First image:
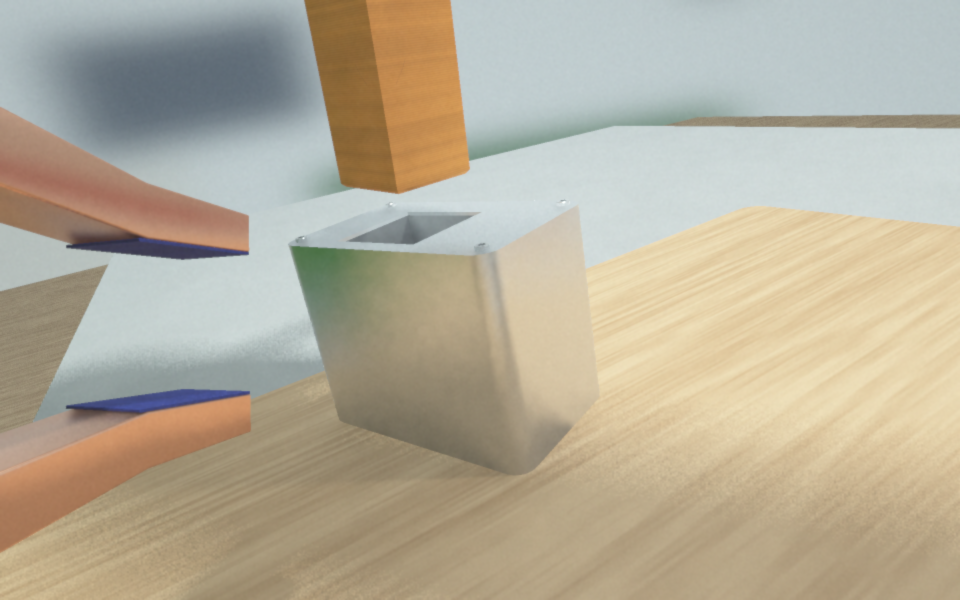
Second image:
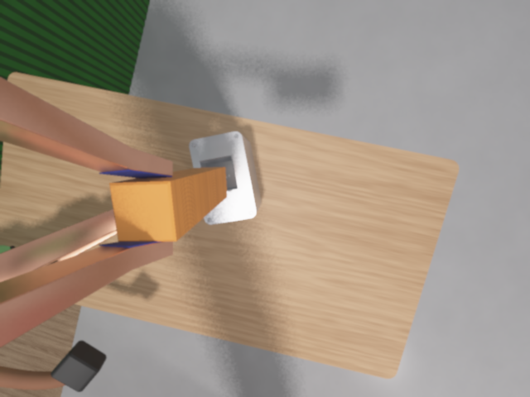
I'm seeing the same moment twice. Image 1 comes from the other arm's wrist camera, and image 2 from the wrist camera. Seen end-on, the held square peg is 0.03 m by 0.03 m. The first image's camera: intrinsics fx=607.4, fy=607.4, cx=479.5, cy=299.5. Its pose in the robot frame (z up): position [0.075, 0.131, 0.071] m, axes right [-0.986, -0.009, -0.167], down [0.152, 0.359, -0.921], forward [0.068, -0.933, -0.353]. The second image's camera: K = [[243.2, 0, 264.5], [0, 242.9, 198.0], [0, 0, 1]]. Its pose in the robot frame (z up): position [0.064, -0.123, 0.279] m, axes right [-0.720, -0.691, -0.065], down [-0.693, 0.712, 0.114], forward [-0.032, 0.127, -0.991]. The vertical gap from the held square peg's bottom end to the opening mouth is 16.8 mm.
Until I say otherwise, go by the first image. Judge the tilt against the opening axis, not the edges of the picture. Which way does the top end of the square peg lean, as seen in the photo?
Right
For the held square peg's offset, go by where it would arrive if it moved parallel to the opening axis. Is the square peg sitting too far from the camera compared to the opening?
No
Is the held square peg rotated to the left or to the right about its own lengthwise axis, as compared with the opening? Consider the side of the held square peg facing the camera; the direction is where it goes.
Left
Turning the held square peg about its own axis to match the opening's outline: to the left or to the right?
Right
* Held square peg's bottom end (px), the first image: [405, 180]
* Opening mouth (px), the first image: [410, 226]
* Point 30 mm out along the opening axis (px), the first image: [391, 138]
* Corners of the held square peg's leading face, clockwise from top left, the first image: [346, 186], [411, 168], [465, 173], [398, 194]
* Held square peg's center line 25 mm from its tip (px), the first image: [393, 100]
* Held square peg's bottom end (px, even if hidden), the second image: [211, 182]
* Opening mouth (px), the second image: [218, 175]
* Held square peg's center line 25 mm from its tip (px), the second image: [204, 185]
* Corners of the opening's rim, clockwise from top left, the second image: [199, 162], [230, 156], [237, 188], [206, 193]
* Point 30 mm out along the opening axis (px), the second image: [210, 175]
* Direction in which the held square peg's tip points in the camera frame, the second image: [0.05, -0.18, 0.98]
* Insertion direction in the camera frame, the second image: [0.07, -0.11, 0.99]
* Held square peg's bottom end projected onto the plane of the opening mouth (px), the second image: [216, 181]
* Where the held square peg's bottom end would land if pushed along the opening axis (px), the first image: [416, 229]
